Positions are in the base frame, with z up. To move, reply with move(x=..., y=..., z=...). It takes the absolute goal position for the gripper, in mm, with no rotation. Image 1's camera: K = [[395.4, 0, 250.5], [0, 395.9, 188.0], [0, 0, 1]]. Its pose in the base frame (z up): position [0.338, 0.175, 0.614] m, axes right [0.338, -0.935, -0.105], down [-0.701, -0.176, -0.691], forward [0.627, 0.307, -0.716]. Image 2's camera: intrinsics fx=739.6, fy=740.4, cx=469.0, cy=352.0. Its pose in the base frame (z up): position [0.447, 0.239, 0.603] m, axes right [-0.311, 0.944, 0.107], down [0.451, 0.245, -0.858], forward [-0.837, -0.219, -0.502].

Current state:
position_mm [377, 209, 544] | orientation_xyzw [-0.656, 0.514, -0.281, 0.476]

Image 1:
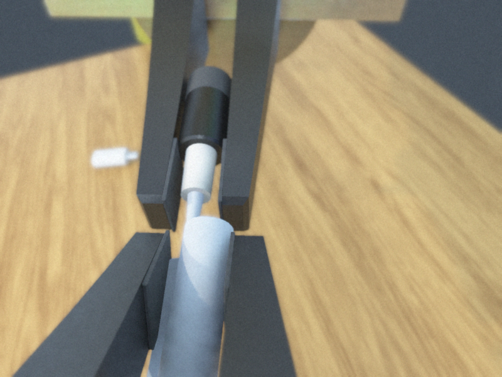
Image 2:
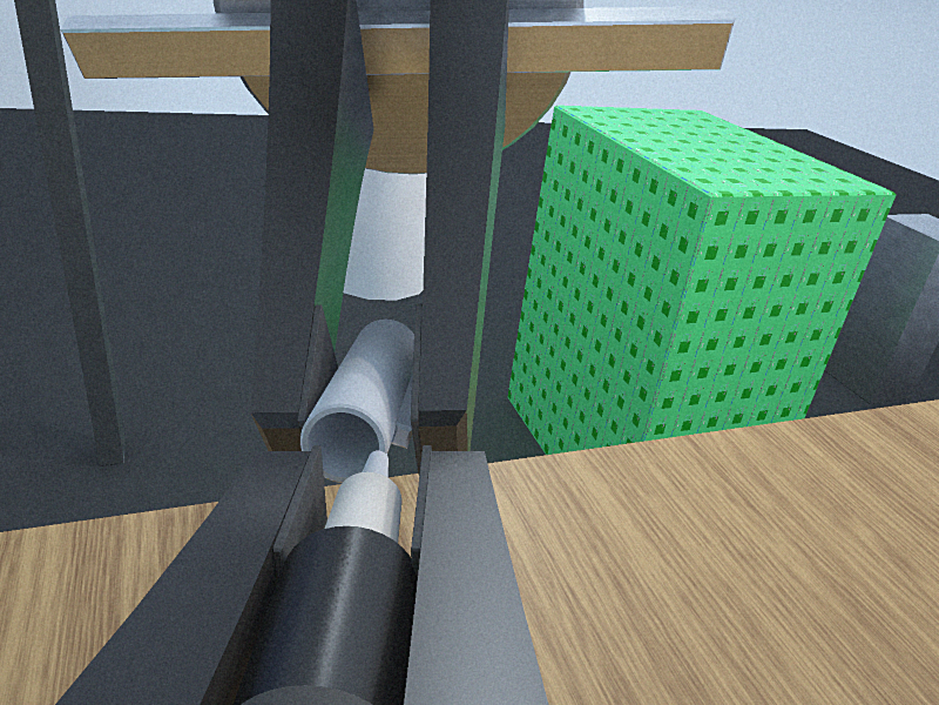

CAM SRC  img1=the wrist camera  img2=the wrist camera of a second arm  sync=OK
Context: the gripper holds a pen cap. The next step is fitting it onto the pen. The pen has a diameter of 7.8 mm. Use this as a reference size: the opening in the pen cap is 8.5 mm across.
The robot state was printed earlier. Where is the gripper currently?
[377, 209, 544]
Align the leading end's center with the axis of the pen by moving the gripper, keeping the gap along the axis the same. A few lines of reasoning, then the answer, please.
Now at [377, 209, 544]
Move by [-1, 4, -1]
x: 377 - 1 = 376
y: 209 + 4 = 213
z: 544 - 1 = 543
Answer: move(x=376, y=213, z=543)
